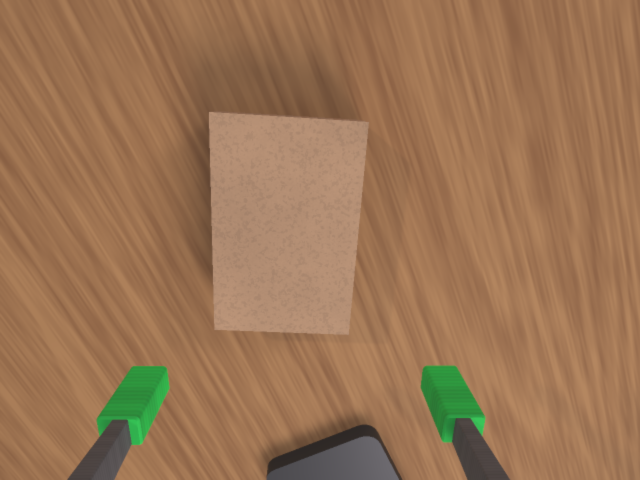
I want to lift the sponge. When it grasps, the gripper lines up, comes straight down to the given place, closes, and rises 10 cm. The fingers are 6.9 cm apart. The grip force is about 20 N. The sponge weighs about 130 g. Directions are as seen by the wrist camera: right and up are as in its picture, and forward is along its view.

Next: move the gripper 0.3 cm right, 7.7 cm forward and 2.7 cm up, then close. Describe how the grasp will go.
A finger hits the sponge on the way in.

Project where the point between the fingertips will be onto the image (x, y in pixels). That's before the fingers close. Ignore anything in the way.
(311, 262)

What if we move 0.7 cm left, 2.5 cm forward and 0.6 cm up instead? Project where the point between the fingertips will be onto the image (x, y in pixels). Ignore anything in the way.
(279, 332)

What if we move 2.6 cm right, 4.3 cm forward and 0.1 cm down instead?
(370, 341)
